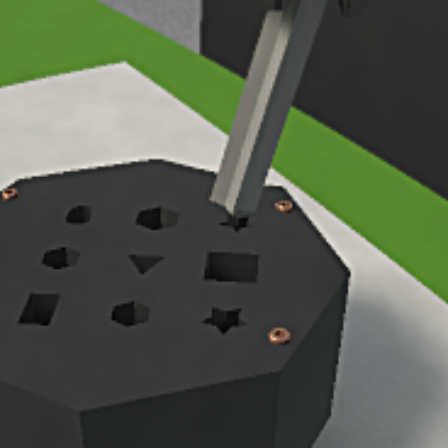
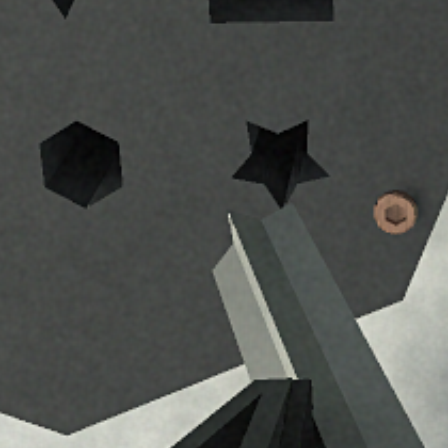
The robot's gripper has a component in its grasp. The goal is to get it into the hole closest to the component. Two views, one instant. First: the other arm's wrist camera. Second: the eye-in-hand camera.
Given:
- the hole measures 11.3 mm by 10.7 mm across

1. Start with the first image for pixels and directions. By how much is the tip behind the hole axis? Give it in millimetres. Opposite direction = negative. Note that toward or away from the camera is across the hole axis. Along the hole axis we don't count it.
0.9
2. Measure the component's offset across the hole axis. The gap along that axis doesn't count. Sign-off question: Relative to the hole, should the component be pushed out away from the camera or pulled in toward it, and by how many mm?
In toward the camera, 0.9 mm
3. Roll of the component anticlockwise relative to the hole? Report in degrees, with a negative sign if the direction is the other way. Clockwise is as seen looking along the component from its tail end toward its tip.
1
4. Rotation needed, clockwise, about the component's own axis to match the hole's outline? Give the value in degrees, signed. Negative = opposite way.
1
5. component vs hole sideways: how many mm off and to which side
0.8 mm, right
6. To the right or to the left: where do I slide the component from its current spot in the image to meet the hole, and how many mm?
To the left, 0.8 mm
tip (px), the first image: (232, 205)
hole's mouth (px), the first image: (225, 319)
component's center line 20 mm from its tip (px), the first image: (258, 122)
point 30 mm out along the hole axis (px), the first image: (228, 207)
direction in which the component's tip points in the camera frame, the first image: [-0.29, 0.72, 0.63]
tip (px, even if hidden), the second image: (262, 246)
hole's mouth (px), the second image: (279, 161)
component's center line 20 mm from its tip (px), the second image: (296, 323)
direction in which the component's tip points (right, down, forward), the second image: [-0.22, -0.40, 0.89]
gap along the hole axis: 30.1 mm
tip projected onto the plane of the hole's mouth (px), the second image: (285, 153)
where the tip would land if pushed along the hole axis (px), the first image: (228, 317)
